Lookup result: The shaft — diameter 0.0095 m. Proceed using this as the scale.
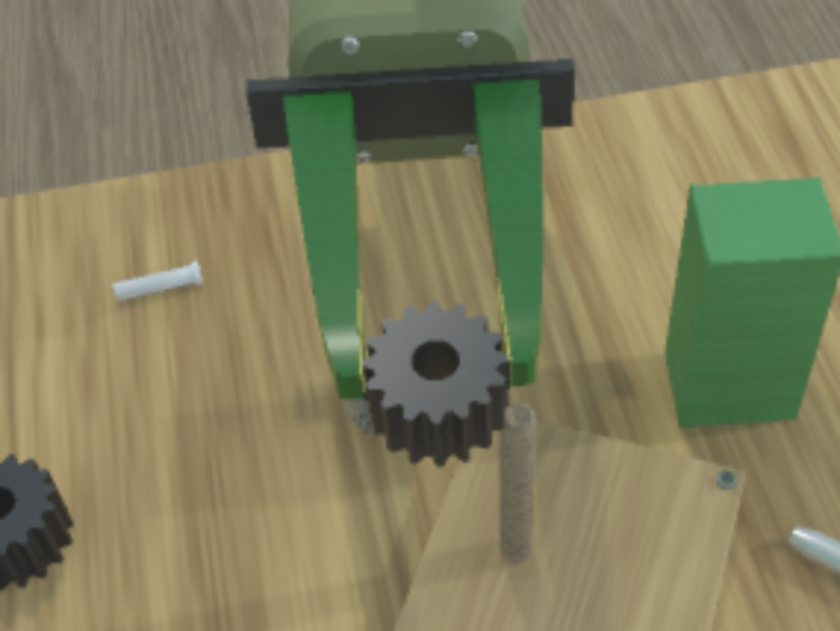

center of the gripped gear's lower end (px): [438, 406]
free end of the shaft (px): [517, 415]
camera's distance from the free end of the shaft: 34.2 cm
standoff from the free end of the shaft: 7.9 mm
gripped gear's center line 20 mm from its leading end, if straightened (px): [435, 358]
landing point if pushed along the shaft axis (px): [439, 424]
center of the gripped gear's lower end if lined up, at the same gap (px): [517, 397]

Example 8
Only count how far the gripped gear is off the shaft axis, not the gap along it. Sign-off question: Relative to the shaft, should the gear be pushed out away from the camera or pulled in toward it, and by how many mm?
Out away from the camera, 2.1 mm

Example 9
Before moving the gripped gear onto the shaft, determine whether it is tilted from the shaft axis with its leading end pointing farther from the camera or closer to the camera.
farther

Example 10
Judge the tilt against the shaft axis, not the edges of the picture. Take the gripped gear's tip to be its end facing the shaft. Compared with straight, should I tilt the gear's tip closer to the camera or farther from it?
Closer to the camera.
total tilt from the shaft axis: 4 deg
